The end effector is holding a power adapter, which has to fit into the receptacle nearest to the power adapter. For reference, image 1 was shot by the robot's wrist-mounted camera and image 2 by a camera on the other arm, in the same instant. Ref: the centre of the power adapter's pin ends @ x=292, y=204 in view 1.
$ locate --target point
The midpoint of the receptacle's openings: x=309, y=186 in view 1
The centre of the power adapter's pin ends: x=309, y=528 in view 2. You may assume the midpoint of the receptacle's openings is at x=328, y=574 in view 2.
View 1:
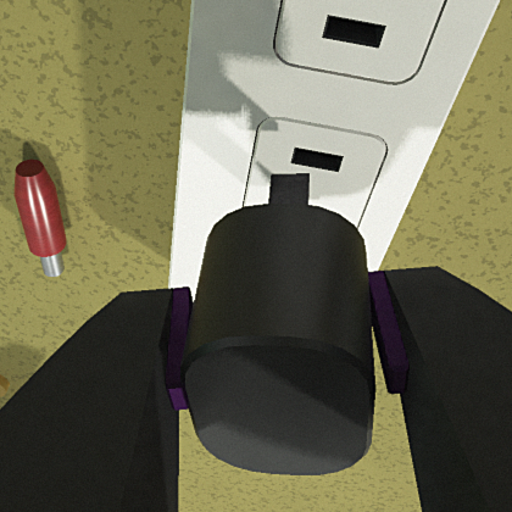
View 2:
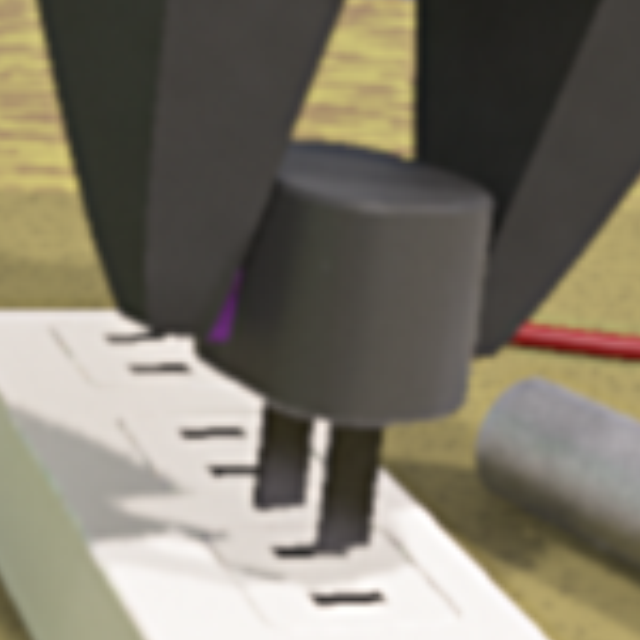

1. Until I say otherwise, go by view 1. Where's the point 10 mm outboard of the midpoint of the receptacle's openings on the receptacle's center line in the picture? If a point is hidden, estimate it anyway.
x=306, y=226

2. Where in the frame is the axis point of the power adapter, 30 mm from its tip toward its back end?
x=282, y=352

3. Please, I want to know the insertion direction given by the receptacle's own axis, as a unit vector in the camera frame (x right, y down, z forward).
[0.12, -0.68, 0.73]

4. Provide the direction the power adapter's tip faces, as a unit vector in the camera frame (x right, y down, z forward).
[0.10, -0.66, 0.75]

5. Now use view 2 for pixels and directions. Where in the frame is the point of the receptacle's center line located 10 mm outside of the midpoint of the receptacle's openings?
x=338, y=488

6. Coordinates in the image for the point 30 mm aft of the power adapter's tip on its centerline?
x=340, y=259

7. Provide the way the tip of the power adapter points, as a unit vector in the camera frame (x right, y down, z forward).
[-0.12, 0.96, 0.25]

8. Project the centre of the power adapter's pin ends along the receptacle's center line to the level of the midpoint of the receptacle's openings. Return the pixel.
x=304, y=575

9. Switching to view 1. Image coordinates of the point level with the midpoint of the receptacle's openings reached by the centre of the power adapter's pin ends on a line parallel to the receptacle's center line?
x=294, y=183

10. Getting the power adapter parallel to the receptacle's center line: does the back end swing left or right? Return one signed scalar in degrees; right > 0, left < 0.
-1

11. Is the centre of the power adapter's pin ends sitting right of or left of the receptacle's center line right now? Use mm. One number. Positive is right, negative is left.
-2.7

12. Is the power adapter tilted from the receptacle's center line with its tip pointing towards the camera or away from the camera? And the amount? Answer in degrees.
away, 2°

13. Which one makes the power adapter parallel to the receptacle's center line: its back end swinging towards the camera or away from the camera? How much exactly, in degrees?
away, 2°

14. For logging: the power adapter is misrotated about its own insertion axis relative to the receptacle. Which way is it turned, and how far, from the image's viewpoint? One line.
counterclockwise 13 degrees

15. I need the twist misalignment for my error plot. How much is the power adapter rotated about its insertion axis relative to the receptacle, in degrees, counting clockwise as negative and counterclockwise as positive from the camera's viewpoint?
13°

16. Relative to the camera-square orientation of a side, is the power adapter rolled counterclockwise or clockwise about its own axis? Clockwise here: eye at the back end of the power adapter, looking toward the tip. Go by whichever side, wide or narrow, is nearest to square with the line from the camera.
counterclockwise

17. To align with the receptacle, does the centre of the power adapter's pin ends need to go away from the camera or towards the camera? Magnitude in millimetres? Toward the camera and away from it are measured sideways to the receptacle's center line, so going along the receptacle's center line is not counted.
away, 0.5 mm

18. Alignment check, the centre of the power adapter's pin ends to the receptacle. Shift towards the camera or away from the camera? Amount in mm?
away, 0.5 mm
